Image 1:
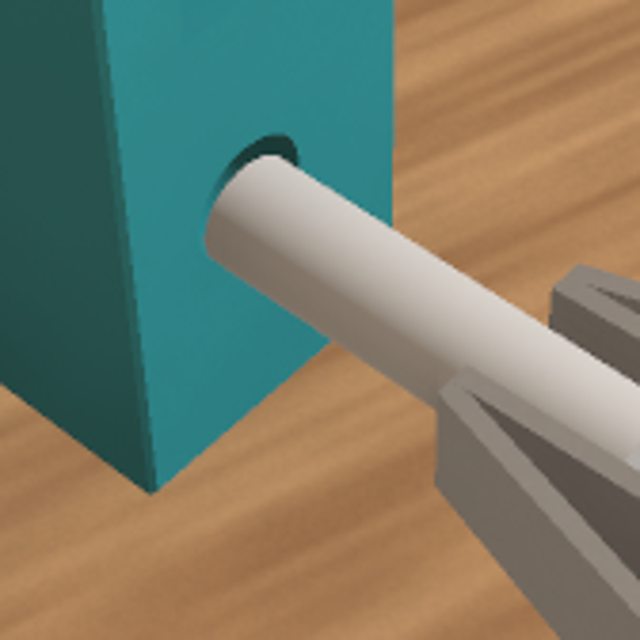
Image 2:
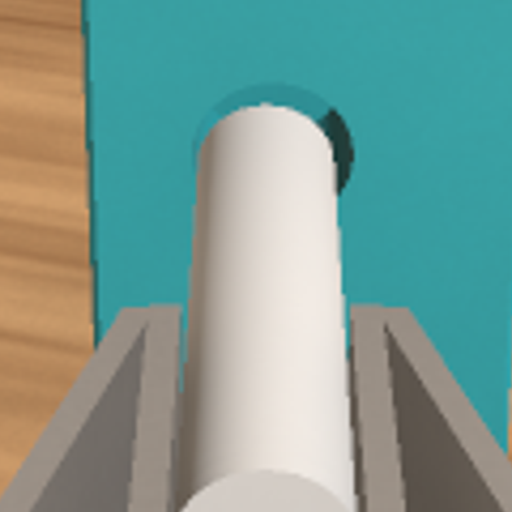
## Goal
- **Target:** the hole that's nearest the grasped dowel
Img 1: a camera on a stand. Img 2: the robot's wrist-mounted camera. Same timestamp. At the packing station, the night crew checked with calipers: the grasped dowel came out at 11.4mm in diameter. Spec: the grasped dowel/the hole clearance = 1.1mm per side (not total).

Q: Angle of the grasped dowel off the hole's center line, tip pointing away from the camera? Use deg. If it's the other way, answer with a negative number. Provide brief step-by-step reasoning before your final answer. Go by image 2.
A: If it were straight, the grasped dowel would be seen about 30° from end-on
It's seen about 30° from end-on
Its tail end leans 30 - 30 = 0°
Answer: 0
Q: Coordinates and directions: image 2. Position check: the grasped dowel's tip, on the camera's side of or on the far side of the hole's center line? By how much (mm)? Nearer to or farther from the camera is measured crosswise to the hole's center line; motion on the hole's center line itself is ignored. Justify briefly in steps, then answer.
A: Image 2: tip at (265, 165), hole at (272, 155)
Image 1: tip at (247, 209), hole at (249, 198)
Let g be the gap along the axis, d the offset away from image 2's camera, and s the offset to the right in image 2
s ≈ -0.6 mm
In image 2 it looks 0.8 mm out along the axis: 0.5 g + 0.87 d = 0.8
In image 1 it looks 0.4 mm out along the axis: 0.87 g + 0.41 d + 0.27 s = 0.4
Solving: g = 0.3 mm, d = 0.8 mm
Answer: far side, 0.8 mm
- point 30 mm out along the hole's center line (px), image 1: (504, 362)
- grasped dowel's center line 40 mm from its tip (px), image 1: (592, 435)
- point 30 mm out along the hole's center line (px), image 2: (275, 374)
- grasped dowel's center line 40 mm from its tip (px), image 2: (265, 486)
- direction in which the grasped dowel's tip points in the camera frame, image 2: [0.01, -0.37, 0.93]
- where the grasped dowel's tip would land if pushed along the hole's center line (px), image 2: (265, 164)
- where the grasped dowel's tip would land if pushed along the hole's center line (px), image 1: (245, 208)
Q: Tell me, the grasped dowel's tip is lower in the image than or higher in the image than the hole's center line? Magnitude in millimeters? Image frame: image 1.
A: lower, 0.9 mm
